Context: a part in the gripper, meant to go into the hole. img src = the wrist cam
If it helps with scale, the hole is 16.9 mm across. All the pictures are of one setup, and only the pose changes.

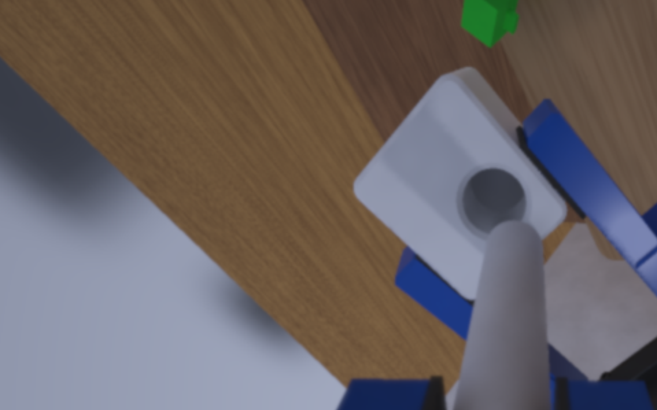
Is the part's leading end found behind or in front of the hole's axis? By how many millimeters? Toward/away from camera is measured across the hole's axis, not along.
10.5 mm behind

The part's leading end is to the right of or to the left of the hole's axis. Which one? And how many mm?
6.7 mm right

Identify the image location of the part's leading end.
x=514, y=249

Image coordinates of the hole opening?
x=494, y=204

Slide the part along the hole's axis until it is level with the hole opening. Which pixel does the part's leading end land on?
x=514, y=247

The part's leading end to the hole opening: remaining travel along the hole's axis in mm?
Unclear from nearly end-on: about 0 to 4 mm. A side view would settle it.

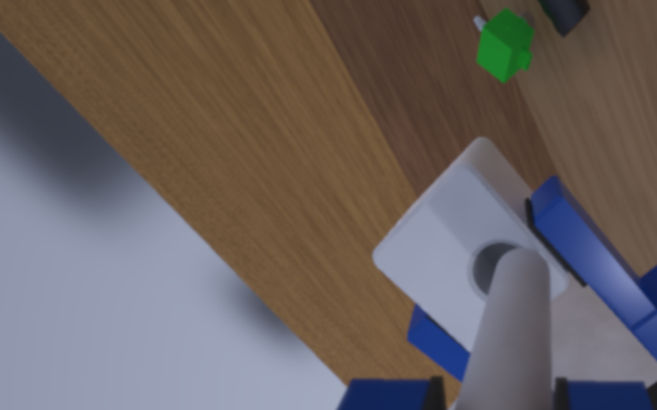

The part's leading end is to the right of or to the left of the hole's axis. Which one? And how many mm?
5.9 mm right

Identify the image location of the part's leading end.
x=522, y=275

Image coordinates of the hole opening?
x=501, y=274

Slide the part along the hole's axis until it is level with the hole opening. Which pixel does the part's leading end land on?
x=522, y=275

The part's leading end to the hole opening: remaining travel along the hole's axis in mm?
0.6 mm

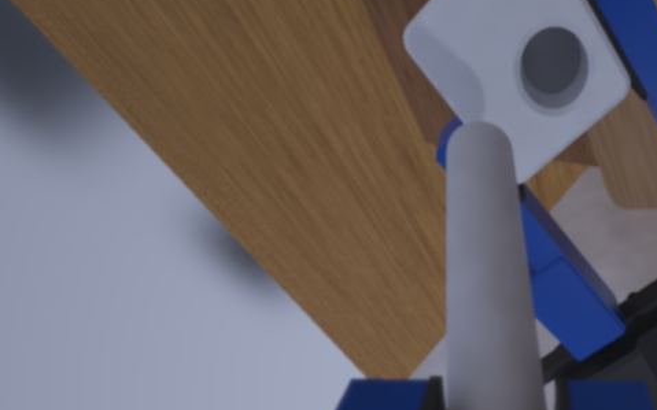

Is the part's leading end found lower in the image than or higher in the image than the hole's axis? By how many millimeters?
14.8 mm lower

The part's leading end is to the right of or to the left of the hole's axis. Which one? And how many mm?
17.7 mm left

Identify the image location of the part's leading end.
x=480, y=154

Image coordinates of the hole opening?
x=554, y=70

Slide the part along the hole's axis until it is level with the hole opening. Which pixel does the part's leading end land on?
x=485, y=138

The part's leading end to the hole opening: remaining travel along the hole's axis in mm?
Unclear from nearly end-on: about 4 to 19 mm. A side view would settle it.

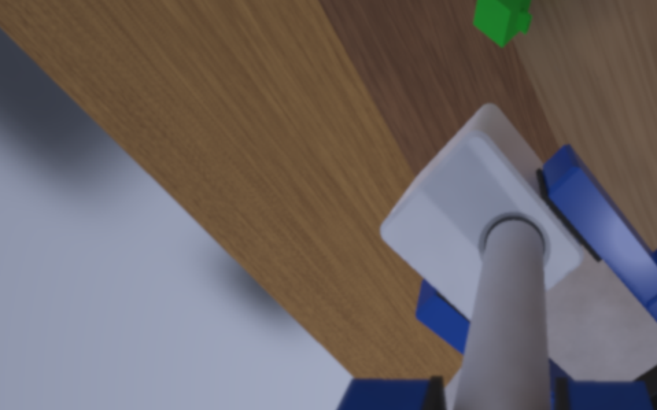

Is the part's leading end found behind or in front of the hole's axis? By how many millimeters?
0.0 mm

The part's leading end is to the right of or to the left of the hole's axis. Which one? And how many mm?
0.0 mm

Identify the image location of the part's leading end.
x=514, y=249

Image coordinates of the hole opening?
x=514, y=249

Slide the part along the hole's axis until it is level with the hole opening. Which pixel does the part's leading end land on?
x=514, y=249

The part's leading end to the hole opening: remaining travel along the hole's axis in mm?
0.1 mm

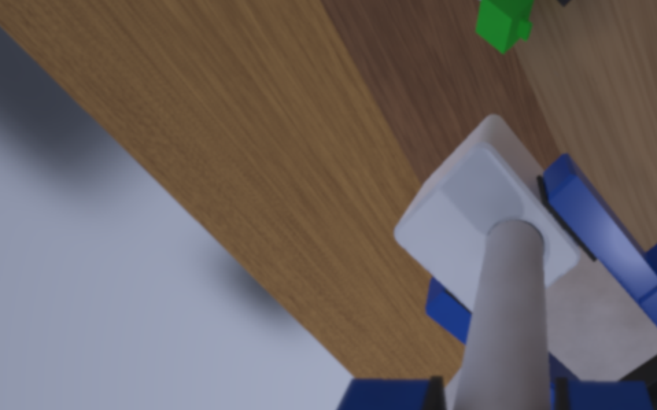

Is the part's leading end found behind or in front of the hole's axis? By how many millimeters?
4.5 mm in front

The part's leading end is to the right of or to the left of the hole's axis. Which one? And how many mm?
0.7 mm left

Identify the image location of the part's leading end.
x=514, y=249

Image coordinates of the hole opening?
x=517, y=249

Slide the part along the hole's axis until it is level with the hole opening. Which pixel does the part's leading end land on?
x=515, y=234

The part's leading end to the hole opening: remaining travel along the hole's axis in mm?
11.9 mm

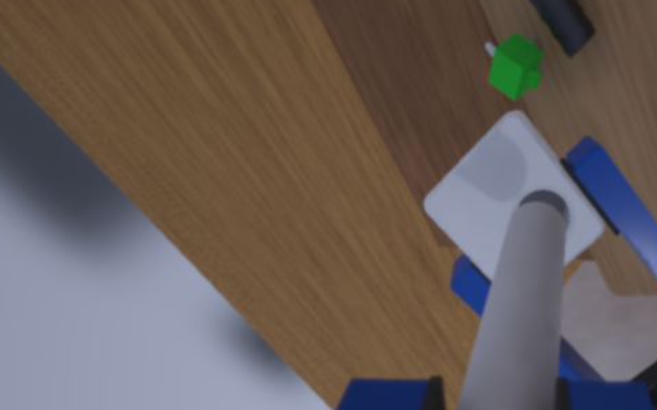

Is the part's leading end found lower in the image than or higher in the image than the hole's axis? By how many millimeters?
1.3 mm higher

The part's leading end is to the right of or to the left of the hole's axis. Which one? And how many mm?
2.1 mm left

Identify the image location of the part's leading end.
x=536, y=231

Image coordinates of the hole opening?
x=542, y=219

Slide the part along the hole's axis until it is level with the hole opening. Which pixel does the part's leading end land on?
x=536, y=215

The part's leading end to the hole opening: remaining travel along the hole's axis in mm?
Unclear from nearly end-on: about 8 to 25 mm. A side view would settle it.
